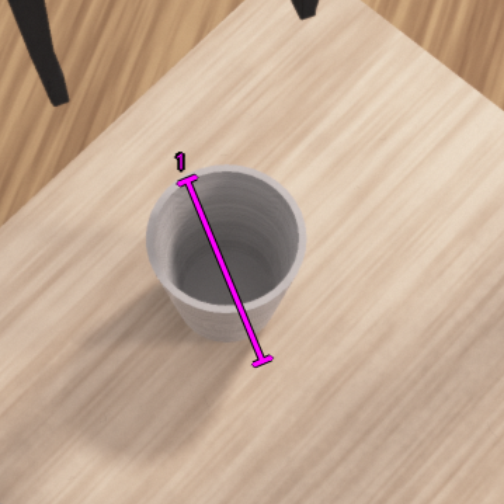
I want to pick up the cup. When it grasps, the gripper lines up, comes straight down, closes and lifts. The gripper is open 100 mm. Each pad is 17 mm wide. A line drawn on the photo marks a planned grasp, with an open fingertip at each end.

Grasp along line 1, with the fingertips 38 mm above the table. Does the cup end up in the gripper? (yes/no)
yes
